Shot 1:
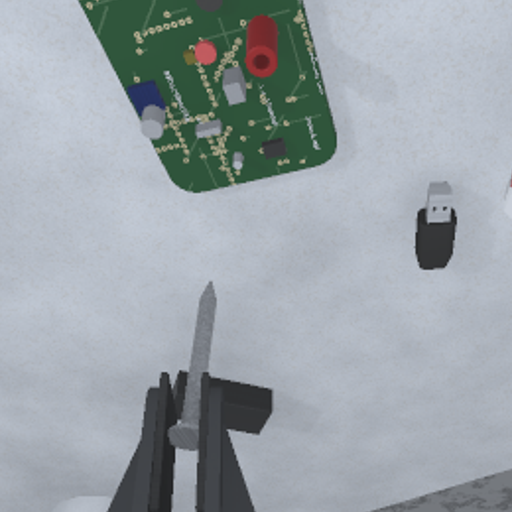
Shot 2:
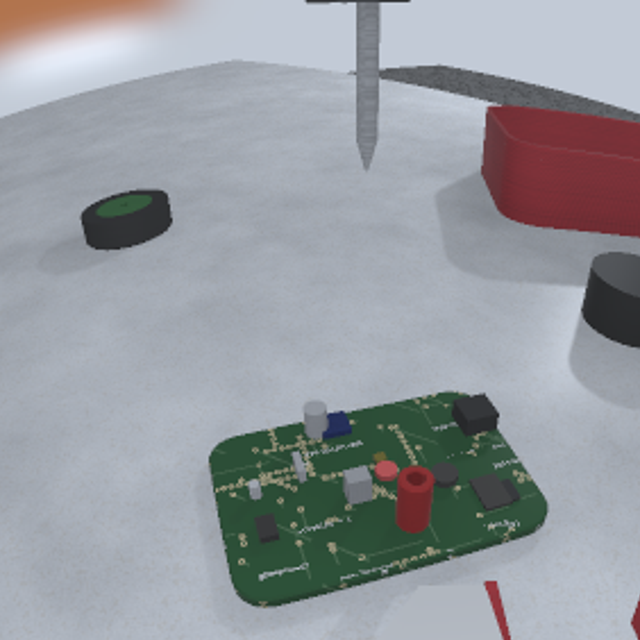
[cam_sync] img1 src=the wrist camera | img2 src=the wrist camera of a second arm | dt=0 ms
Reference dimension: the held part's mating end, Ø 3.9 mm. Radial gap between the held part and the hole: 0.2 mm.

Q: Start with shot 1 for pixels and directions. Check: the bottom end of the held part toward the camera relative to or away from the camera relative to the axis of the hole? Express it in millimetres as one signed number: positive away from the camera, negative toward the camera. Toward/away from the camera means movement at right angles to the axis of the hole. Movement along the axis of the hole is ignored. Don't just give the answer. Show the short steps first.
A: Shot 1: tip at (210, 281), hole at (261, 62)
Shot 2: tip at (366, 170), hole at (416, 477)
Let g be the gap along the axis, d the offset away from shot 1's camera, and s the offset to the right in shot 1
s ≈ -9.3 mm
In shot 1 it looks 45.1 mm out along the axis: 0.51 g + 0.86 d + 0.04 s = 45.1
In shot 2 it looks 53.4 mm out along the axis: 0.68 g - 0.03 d - 0.73 s = 53.4
Solving: g = 69.1 mm, d = 11.9 mm
Final answer: +11.9
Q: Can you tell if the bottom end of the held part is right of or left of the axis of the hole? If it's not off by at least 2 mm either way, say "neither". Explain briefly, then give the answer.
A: Tip at (210, 281), hole at (261, 62)
Gap along the axis ≈ 68.9 mm
Pushed straight in, it lands at (225, 101)
Its miss has a component of 34.0 px left
Scale that way ≈ 3.68 px/mm
Offset = 34.0 / 3.68 = 9.2 mm
Final answer: Left
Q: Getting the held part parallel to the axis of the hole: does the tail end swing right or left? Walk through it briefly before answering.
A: Tip at (210, 281)
30 mm back along its center line: (196, 387)
If it were straight, that would be at (202, 388)
The difference has a component of 6.4 px left
At about 4.9 px/mm, that's 6.4 / 4.9 = 1.3 mm
Its tail end leans asin(1.3 / 30) = 2° that way, so its tip points right
Final answer: Right
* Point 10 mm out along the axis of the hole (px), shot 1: (260, 84)
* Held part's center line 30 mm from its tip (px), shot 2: (368, 6)
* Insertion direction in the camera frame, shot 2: [-0.01, 0.73, 0.68]
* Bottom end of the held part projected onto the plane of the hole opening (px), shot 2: (366, 447)
